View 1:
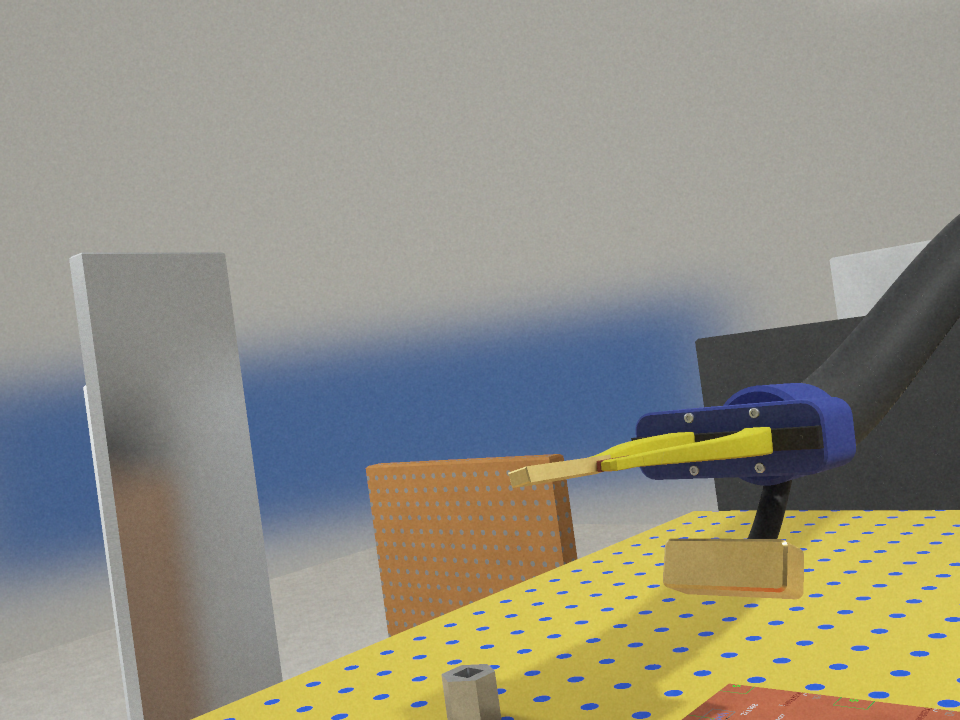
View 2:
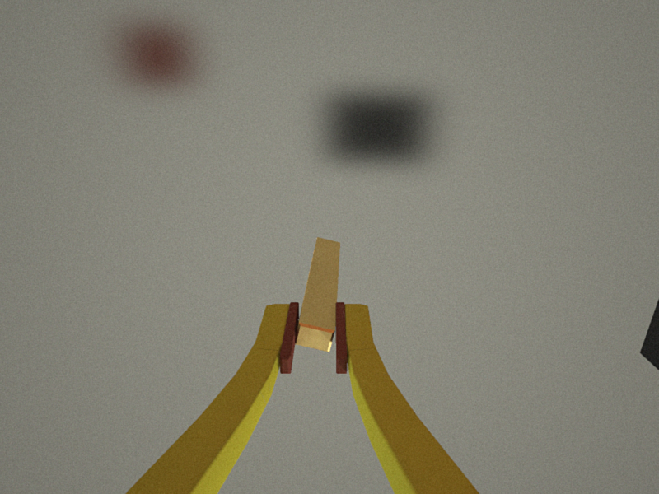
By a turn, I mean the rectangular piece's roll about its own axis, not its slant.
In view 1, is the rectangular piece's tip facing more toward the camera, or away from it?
toward
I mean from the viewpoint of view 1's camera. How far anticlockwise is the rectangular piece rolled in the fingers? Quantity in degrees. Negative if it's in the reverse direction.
14
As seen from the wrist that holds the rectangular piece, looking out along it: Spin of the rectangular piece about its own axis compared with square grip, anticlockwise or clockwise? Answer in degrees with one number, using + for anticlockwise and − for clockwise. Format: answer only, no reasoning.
-14
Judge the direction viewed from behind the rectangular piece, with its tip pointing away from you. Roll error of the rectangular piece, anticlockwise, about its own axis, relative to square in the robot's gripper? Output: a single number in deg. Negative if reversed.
-14
